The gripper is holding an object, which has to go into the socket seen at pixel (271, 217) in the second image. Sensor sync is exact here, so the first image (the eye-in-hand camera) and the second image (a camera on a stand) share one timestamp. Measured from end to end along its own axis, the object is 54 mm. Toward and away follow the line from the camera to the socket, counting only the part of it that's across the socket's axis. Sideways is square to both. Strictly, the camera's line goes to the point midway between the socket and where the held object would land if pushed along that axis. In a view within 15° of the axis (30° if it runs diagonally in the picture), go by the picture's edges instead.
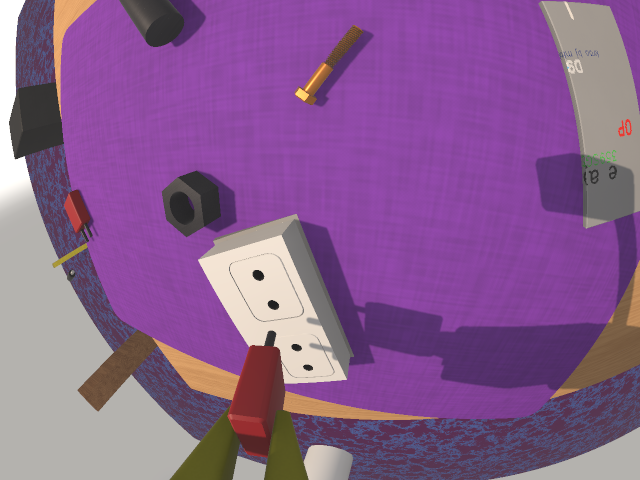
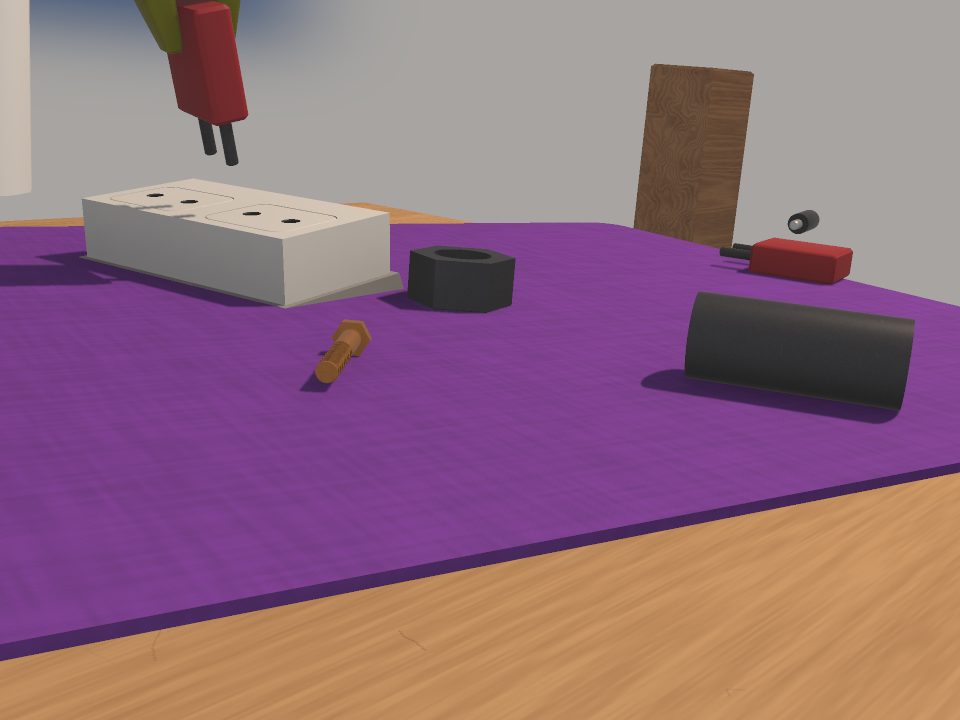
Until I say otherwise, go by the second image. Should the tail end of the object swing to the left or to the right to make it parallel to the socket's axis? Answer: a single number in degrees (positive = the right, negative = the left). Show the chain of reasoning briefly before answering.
Leading end at (221, 159)
50 mm back along its center line: (194, 15)
If it were straight, that would be at (213, 12)
The difference has a component of 19.0 px to the left
At about 3.03 px/mm, that's 19.0 / 3.03 = 6.3 mm
Its tail end leans asin(6.3 / 50) = 7° that way, so its leading end points to the right
So: +7
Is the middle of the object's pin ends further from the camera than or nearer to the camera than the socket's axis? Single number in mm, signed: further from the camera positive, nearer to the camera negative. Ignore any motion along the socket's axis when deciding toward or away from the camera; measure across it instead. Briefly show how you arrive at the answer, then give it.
The second image: leading end at (221, 159), socket at (271, 217)
The first image: leading end at (273, 347), socket at (265, 290)
Let g be the gap along the axis, d the offset away from the second image's camera, and s the offset to the right in the second image
s ≈ -16.0 mm
In the second image it looks 20.8 mm out along the axis: 0.98 g + 0.21 d = 20.8
In the first image it looks 22.9 mm out along the axis: 0.65 g + 0.75 d + 0.11 s = 22.9
Solving: g = 17.4 mm, d = 17.8 mm
So: +17.8
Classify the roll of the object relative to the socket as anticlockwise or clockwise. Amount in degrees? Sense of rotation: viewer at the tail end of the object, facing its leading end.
20° clockwise
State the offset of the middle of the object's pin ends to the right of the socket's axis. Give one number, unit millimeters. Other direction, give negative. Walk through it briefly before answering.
Leading end at (221, 159), socket at (271, 217)
Gap along the axis ≈ 17.6 mm
Pushed straight in, it lands at (224, 208)
Its miss has a component of 46.0 px to the left
Scale that way ≈ 2.88 px/mm
Offset = 46.0 / 2.88 = 16.0 mm
So: -16.0
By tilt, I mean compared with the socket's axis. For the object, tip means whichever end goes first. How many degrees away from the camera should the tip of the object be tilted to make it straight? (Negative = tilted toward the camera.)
-7°
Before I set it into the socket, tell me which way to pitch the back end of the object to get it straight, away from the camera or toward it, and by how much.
Away from the camera by 7°
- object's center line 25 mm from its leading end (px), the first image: (265, 384)
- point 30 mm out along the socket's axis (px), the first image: (242, 328)
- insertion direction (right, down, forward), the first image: [0.17, -0.40, 0.90]
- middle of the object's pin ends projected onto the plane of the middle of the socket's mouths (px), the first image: (283, 324)
